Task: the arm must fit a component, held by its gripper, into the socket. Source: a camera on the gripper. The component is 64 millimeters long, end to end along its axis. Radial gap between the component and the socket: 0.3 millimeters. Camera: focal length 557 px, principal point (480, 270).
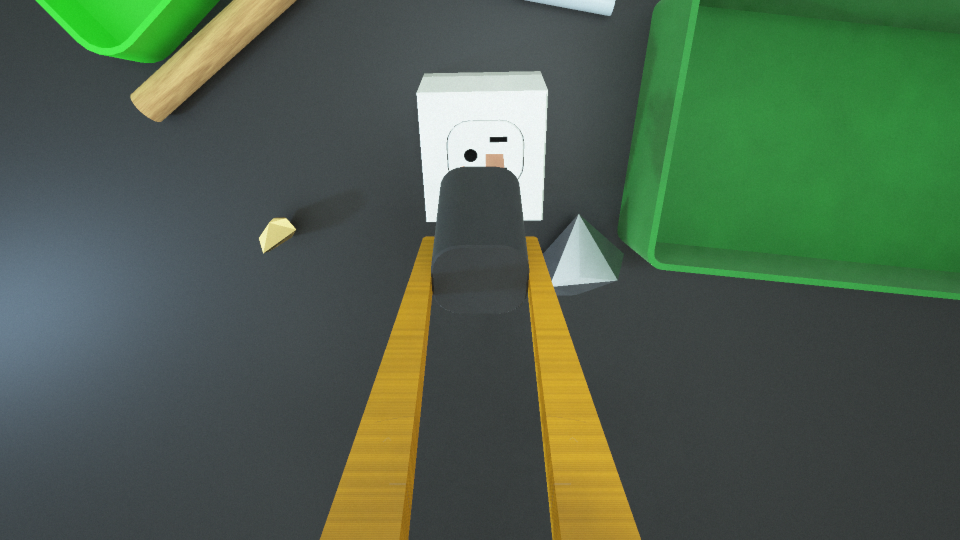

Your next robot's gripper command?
Swing the component's rear end 6° toward the viewer, pivoting on its leading end. Shift the component 2 mm to the right and 2 mm away from the viewer. Then guide it straight in.
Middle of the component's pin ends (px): (479, 171)
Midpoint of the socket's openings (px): (485, 155)
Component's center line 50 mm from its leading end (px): (480, 252)
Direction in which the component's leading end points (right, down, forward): [0.00, -0.61, 0.79]
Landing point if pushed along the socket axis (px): (480, 150)
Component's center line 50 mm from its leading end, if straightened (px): (479, 236)
